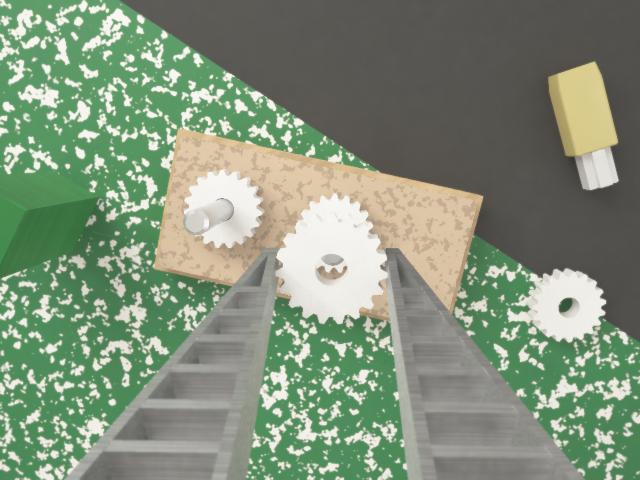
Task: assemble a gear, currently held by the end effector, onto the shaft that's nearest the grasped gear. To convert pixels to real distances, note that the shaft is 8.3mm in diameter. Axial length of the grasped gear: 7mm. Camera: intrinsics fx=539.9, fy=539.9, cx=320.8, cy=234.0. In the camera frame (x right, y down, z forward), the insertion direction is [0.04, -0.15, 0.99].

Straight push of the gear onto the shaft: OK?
Yes. It's lined up and straight, so guide it straight on.
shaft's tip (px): [332, 253]
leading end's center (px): [331, 264]
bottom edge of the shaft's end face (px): [332, 262]
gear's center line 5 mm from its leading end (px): [331, 268]
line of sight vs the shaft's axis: 10.7°
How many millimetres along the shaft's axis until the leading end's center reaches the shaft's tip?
Hard to tell when looking along the axis: roughly 6 to 24 mm. A look from the side would help.
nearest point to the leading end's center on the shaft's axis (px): [331, 264]
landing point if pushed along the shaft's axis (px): [332, 253]
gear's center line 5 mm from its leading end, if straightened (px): [331, 268]
